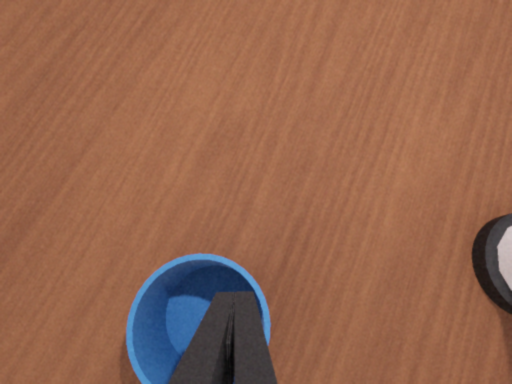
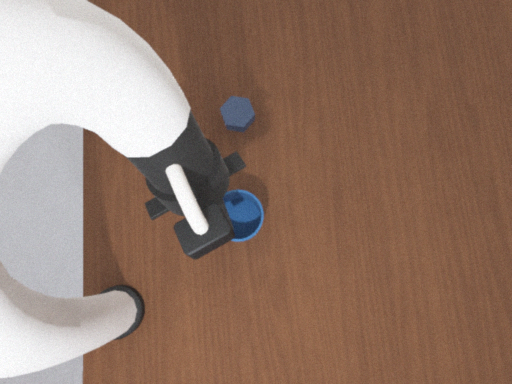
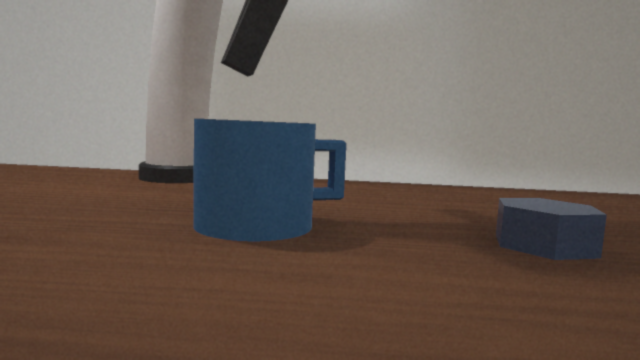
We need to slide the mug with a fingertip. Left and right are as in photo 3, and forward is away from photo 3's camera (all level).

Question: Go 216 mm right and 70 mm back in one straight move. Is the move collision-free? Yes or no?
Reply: Yes
